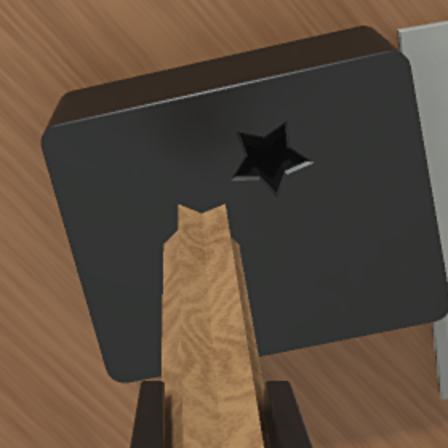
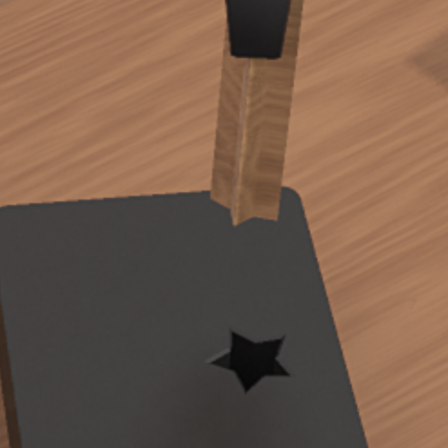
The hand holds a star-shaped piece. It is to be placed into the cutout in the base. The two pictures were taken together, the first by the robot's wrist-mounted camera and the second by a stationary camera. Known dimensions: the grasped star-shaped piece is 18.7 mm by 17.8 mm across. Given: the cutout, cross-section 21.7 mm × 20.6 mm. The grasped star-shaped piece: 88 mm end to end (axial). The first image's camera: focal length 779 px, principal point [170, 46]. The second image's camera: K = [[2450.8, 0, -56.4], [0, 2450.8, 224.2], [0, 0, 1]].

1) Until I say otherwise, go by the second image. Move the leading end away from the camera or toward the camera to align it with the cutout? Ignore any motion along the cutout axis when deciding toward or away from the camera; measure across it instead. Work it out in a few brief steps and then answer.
The second image: leading end at [247, 201], cutout at [252, 357]
The first image: leading end at [201, 233], cutout at [269, 159]
Let g be the gap along the axis, d the offset away from the second image's camera, and s the offset to the right in the second image
s ≈ -5.4 mm
In the second image it looks 40.2 mm out along the axis: 0.67 g + 0.74 d = 40.2
In the first image it looks -21.4 mm across the axis (right is positive): -0.95 d + 0.31 s = -21.4
Solving: g = 37.1 mm, d = 20.8 mm
=> Toward
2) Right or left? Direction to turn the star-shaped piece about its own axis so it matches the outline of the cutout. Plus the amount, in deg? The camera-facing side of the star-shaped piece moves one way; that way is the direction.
Right, 13 degrees
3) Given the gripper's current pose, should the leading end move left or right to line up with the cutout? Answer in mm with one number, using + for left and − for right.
-5.4
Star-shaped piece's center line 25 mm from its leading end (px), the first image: [205, 287]
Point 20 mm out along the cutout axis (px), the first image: [277, 187]
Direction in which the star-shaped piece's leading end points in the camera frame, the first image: [0.00, -0.23, 0.97]
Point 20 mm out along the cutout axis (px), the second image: [257, 306]
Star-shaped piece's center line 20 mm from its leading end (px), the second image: [253, 146]
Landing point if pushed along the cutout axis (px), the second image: [237, 299]
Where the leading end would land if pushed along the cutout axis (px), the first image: [197, 174]
